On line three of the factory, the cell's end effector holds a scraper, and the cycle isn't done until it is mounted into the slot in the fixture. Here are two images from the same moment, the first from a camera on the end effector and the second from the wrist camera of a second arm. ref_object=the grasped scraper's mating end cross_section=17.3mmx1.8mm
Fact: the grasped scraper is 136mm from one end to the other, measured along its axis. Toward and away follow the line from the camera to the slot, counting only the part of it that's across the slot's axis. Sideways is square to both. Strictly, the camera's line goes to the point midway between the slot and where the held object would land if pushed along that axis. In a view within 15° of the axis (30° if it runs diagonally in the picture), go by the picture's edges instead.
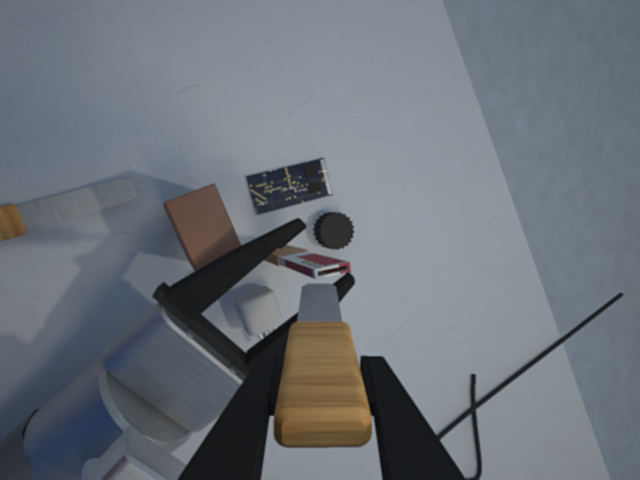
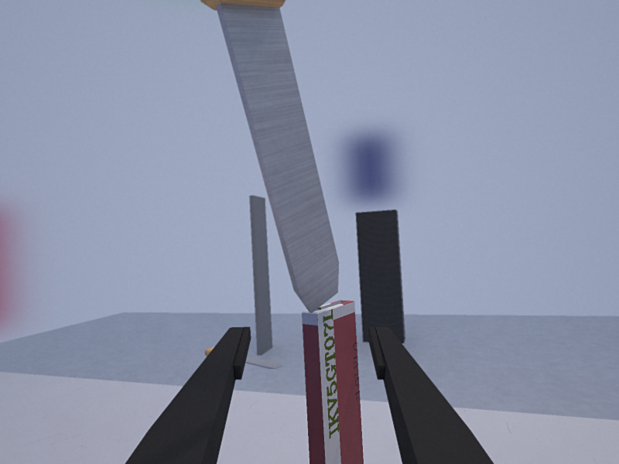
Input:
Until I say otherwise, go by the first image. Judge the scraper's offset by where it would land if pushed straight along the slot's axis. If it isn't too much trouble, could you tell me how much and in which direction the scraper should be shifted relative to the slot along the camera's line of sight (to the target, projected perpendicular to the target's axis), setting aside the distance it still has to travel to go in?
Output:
6.3 mm away from the camera
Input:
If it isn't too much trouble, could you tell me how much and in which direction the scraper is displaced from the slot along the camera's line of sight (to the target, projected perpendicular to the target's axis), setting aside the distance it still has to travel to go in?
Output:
6.3 mm toward the camera
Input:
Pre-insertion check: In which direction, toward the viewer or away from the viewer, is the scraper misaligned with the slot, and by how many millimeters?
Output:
Toward the viewer, 6.3 mm
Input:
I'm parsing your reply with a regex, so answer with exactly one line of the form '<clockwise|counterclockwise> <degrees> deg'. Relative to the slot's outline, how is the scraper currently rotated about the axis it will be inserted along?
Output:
clockwise 8 deg
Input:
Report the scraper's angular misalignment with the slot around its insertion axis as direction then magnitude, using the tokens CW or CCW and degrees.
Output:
CW 8
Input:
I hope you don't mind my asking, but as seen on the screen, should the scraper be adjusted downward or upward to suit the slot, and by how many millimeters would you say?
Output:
Upward, 9.6 mm
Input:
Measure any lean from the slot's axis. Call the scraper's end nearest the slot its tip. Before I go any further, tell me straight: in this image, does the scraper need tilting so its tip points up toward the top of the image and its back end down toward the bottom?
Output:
No
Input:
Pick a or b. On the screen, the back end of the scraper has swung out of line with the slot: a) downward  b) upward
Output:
a
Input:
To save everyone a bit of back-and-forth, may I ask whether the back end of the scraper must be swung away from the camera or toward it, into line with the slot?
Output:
Away
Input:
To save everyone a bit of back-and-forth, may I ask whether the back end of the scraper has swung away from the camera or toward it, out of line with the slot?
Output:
Toward
